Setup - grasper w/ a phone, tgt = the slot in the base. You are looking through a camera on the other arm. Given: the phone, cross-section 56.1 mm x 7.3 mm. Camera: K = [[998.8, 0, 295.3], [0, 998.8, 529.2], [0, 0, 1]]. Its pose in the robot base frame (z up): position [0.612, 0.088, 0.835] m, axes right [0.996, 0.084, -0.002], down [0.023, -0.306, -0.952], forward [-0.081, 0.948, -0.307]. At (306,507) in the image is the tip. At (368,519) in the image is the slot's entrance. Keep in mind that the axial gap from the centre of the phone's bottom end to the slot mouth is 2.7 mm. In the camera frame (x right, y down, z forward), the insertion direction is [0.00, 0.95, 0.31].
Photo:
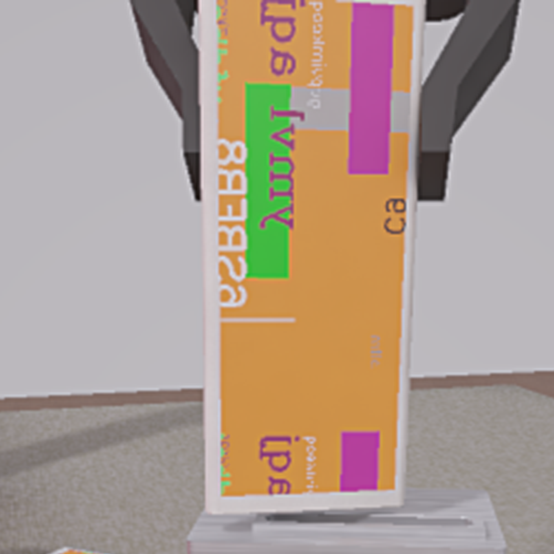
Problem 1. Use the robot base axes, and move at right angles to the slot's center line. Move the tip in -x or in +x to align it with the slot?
+x
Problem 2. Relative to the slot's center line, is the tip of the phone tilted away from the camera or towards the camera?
Towards
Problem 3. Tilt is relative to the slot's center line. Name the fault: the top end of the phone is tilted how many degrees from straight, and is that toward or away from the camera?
2 degrees away from the camera
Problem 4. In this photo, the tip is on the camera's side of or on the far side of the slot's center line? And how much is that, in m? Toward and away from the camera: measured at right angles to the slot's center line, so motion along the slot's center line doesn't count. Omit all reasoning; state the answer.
0.002 m to the far side
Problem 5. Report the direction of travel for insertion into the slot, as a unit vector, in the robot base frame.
[0.00, 0.00, -1.00]
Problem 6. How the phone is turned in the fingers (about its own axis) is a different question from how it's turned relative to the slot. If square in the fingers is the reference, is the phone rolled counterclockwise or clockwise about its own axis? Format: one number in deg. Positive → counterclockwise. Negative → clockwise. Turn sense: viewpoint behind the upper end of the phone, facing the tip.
17
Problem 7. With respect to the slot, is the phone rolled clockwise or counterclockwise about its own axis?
Counterclockwise
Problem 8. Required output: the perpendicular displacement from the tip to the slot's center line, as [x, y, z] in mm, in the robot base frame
[17.3, -0.8, 0.0]
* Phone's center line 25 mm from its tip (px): (307,418)
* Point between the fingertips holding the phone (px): (317,177)
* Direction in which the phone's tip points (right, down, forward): [-0.01, 0.96, 0.27]
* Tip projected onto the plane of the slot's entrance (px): (306,517)
